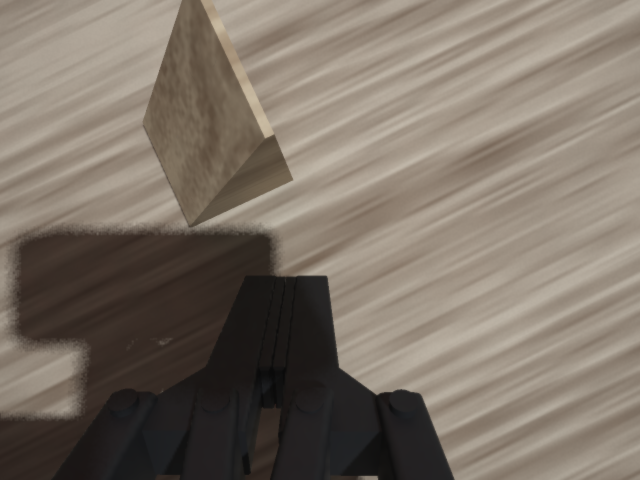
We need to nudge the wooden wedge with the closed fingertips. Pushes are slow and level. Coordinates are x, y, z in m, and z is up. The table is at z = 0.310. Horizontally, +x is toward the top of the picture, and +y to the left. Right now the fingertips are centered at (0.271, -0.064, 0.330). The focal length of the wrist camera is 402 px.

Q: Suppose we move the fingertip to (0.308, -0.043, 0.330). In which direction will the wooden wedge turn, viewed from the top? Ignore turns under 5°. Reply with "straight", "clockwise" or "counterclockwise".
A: clockwise
